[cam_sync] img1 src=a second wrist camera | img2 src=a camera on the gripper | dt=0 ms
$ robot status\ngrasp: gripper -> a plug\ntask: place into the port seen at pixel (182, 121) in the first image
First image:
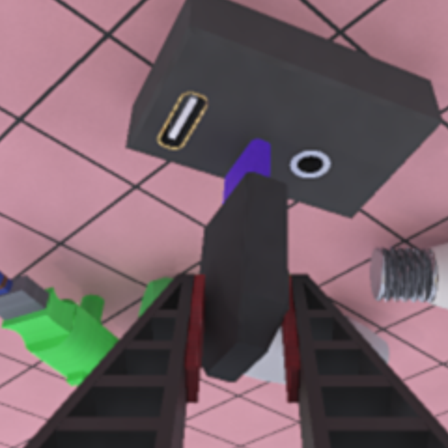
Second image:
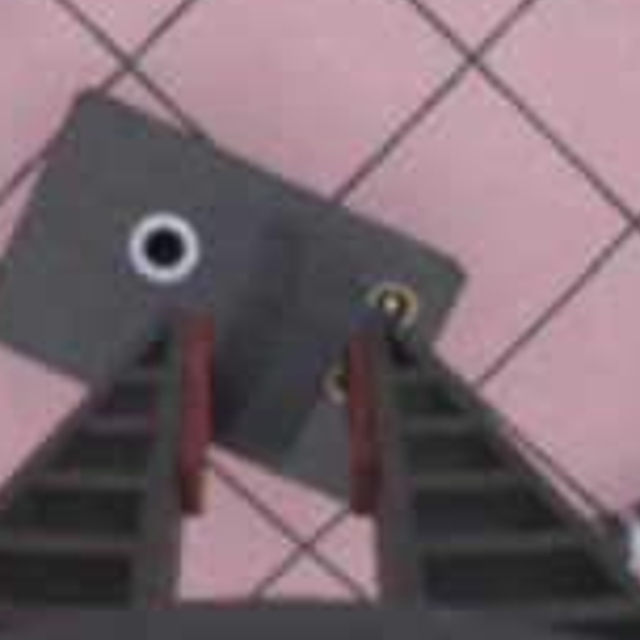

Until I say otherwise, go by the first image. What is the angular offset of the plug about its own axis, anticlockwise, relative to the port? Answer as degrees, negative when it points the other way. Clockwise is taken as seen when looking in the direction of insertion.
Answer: -1
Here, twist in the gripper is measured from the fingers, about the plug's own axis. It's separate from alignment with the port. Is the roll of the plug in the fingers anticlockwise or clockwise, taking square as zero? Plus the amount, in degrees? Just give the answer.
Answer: Clockwise, 27°
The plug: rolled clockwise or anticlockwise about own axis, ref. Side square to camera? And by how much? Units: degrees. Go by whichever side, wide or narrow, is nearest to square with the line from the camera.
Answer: Clockwise, 25°
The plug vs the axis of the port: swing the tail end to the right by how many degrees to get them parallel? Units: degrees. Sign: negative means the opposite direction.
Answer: 3
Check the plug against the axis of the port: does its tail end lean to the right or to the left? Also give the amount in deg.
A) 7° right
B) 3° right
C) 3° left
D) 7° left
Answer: C
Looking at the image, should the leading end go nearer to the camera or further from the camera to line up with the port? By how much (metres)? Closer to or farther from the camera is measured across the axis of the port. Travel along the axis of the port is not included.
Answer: Nearer, 0.009 m
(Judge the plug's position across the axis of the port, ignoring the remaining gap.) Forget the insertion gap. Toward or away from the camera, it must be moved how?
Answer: Toward the camera
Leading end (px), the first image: (247, 162)
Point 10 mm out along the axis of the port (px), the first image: (178, 158)
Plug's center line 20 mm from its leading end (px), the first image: (242, 241)
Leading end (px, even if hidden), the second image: (270, 273)
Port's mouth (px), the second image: (372, 344)
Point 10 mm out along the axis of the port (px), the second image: (378, 366)
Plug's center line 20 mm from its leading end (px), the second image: (277, 315)
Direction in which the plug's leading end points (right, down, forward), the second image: [-0.04, -0.02, 1.00]
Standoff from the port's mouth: 0.002 m
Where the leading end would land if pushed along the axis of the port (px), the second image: (270, 270)
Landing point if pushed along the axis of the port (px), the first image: (247, 155)
